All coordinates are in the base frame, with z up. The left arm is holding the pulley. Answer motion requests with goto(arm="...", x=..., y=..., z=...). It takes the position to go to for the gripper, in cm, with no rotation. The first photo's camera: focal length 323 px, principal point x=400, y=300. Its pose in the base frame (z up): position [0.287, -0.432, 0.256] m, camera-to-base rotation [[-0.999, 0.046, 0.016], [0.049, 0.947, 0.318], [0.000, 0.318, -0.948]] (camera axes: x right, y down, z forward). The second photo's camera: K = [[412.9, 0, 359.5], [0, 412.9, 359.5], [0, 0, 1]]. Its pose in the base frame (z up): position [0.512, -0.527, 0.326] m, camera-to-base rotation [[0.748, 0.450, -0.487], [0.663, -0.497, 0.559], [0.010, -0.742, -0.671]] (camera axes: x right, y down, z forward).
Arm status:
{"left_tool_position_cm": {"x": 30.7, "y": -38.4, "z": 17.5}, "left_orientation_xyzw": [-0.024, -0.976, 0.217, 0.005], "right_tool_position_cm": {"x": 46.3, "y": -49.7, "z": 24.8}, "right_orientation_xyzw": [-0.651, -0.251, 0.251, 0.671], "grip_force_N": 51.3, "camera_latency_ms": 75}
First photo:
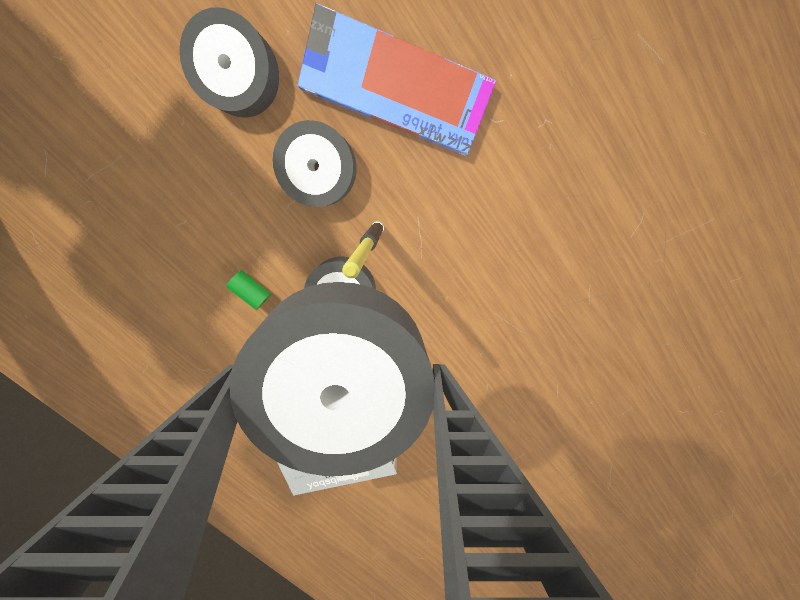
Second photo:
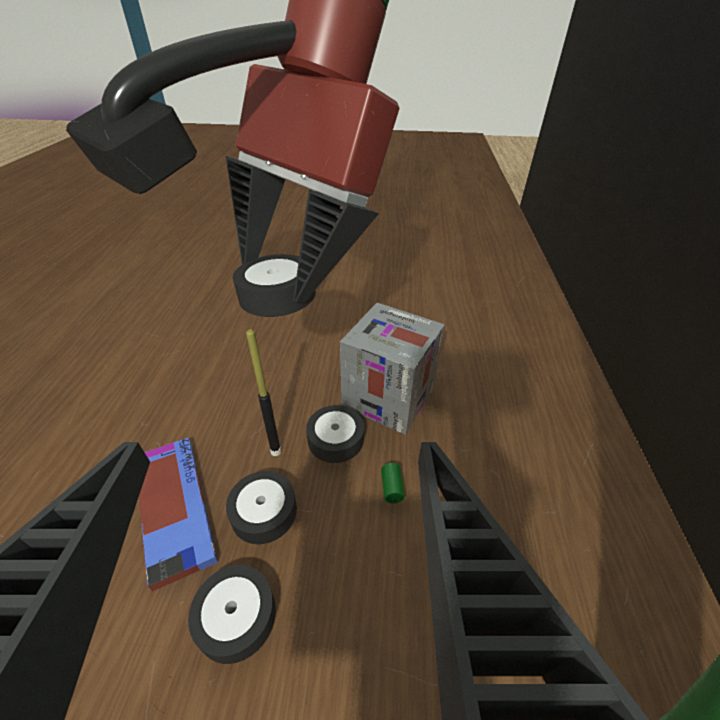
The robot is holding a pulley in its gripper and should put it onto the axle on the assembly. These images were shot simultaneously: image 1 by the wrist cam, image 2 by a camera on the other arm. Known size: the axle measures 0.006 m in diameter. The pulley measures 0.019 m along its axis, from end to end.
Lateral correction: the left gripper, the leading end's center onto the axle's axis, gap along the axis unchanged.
goto(arm="left", x=30.4, y=-41.0, z=17.5)
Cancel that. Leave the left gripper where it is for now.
goto(arm="left", x=30.7, y=-38.4, z=17.5)
